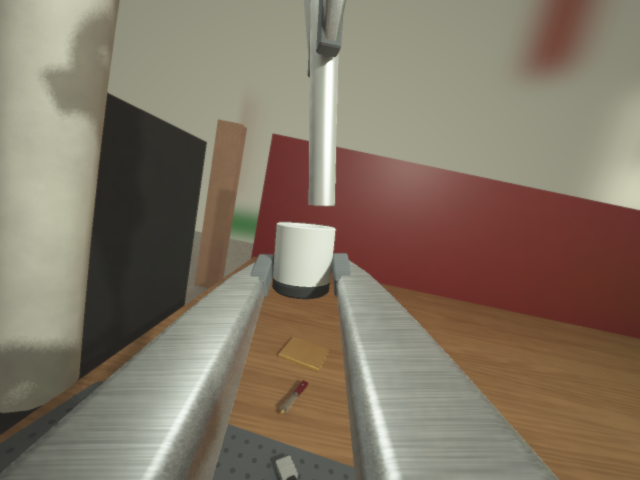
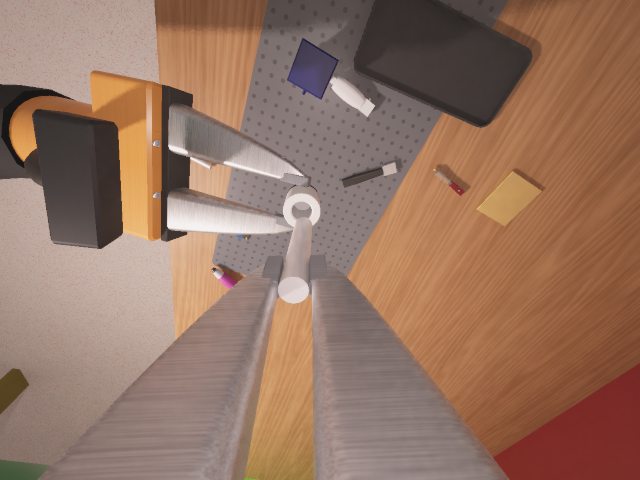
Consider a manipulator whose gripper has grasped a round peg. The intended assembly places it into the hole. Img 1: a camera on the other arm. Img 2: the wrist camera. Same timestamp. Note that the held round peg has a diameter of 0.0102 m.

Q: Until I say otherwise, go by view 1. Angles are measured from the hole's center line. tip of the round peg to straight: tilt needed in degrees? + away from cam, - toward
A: -2.3°
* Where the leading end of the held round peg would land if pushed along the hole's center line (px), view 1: [319, 226]
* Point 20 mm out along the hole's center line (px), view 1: [311, 172]
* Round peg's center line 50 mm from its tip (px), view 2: [297, 264]

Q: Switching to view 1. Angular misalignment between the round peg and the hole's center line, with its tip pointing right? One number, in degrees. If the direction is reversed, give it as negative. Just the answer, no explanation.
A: 4.6

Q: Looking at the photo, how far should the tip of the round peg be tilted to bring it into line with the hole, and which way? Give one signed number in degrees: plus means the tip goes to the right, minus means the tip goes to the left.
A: -4.6°
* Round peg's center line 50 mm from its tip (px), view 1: [324, 65]

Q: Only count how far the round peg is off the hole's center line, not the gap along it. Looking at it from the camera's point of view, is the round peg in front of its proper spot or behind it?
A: behind
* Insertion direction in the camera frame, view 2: [-0.04, -0.44, 0.90]
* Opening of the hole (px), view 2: [301, 211]
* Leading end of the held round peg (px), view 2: [303, 225]
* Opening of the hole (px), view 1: [306, 225]
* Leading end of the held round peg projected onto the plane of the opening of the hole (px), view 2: [303, 220]
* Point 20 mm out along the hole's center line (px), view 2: [300, 224]
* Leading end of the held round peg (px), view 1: [321, 205]

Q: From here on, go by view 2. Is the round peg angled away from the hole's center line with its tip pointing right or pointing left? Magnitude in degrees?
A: Right, 1.8°

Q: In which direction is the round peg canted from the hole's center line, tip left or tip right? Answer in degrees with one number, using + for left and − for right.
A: -1.8
